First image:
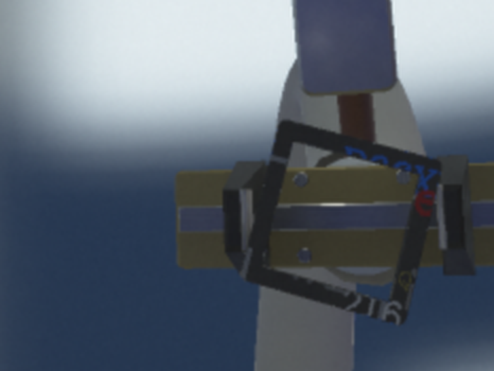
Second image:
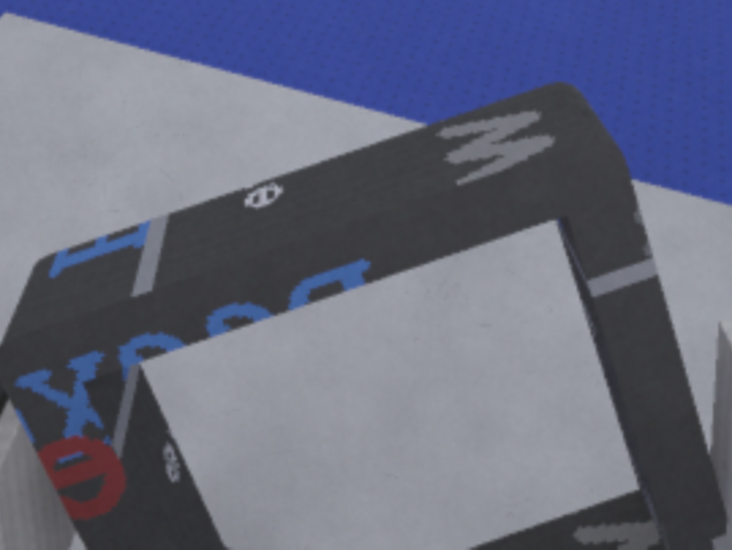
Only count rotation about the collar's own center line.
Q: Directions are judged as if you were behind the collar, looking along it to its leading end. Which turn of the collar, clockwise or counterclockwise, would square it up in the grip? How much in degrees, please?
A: Clockwise, 17 deg
